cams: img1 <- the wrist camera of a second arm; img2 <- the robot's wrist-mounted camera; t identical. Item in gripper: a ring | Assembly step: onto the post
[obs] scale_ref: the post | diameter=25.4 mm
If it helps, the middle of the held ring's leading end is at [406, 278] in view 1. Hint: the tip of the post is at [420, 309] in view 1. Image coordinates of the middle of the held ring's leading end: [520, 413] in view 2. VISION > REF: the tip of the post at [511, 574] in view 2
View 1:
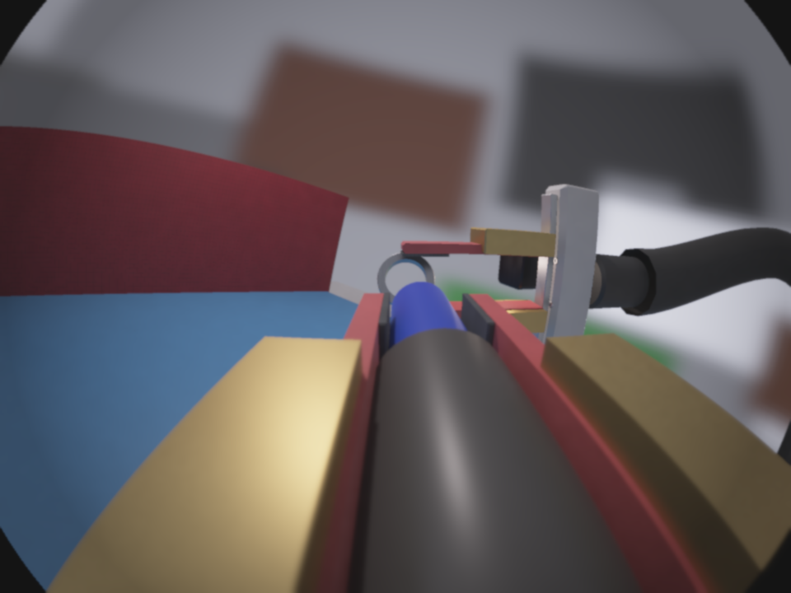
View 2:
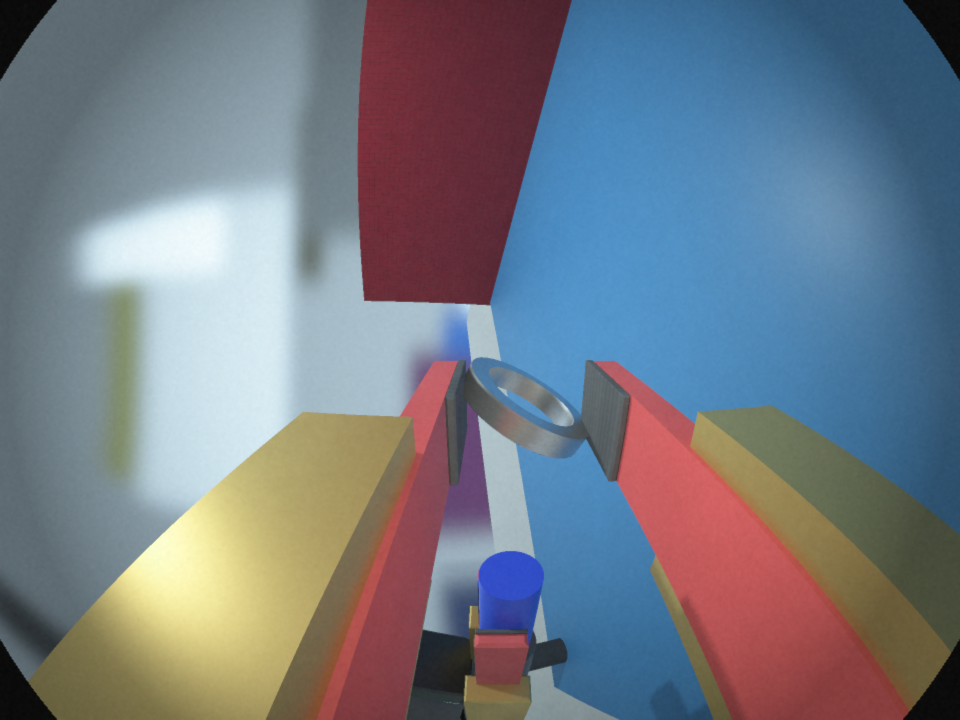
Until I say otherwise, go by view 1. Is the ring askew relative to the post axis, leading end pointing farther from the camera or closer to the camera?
closer
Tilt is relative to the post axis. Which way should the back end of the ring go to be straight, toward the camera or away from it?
Toward the camera, by 29°.
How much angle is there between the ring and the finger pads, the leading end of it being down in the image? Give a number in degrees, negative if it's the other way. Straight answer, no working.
-29
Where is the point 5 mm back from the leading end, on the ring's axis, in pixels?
[405, 280]
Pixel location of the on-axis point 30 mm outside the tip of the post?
[416, 292]
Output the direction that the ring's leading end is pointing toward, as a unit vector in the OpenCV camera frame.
[0.00, -0.24, -0.97]
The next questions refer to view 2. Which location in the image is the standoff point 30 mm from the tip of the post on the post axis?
[515, 522]
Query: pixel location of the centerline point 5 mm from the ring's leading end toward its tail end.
[529, 400]
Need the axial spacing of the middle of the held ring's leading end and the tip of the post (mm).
69.0 mm
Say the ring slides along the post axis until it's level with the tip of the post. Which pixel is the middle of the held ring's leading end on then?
[511, 566]
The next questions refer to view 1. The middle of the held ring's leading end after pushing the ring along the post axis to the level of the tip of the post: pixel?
[410, 309]
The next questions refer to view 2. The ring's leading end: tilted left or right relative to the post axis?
left
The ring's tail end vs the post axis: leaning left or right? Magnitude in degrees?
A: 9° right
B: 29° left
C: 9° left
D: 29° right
D
